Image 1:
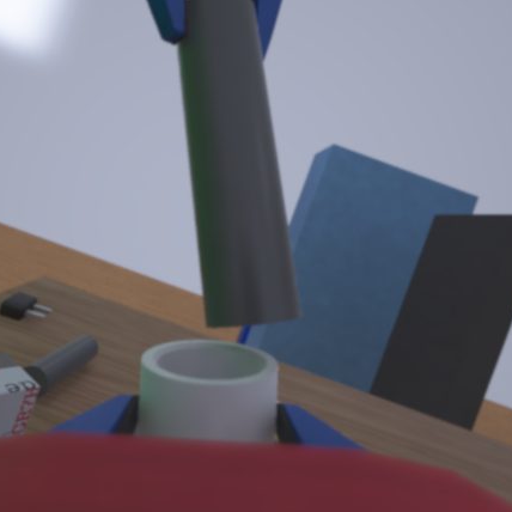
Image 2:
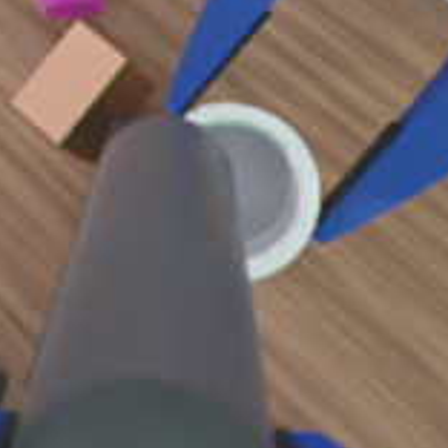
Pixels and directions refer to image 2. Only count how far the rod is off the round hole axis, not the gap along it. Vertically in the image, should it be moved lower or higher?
Lower

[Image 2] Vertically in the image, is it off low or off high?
High

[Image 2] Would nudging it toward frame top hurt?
Yes

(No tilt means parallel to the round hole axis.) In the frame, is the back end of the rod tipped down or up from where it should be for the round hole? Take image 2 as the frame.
down

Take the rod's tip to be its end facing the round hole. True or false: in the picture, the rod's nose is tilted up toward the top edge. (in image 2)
True

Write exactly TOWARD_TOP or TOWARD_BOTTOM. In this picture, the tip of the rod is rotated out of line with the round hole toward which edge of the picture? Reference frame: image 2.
TOWARD_TOP

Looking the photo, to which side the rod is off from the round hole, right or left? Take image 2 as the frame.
Left

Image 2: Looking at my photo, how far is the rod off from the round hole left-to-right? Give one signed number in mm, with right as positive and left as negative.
-11.6 mm
